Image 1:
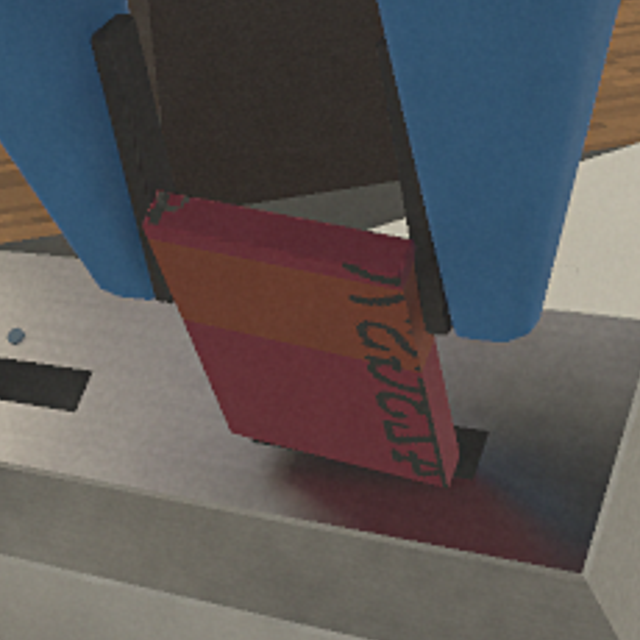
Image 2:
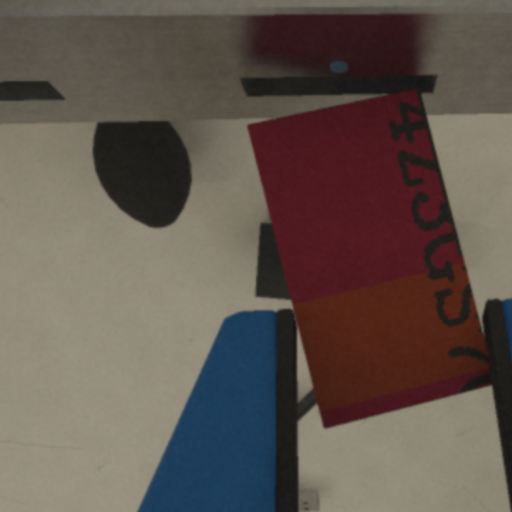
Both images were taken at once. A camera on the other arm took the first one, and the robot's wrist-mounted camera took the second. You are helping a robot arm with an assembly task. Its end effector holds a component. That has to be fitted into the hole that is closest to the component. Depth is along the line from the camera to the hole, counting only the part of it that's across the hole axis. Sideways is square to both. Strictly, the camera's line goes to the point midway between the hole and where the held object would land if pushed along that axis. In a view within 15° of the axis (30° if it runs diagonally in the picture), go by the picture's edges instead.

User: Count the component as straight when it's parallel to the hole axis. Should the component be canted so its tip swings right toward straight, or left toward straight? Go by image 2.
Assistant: Right
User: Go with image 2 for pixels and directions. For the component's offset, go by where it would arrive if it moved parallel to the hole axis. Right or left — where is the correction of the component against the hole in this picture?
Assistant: Right
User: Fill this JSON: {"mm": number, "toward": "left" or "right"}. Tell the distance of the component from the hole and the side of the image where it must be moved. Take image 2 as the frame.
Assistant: {"mm": 0.9, "toward": "right"}
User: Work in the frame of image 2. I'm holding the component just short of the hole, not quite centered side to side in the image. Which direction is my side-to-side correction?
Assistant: Rightward.
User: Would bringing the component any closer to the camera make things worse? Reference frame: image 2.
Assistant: No
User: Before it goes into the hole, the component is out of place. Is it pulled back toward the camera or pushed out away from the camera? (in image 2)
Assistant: Pushed out
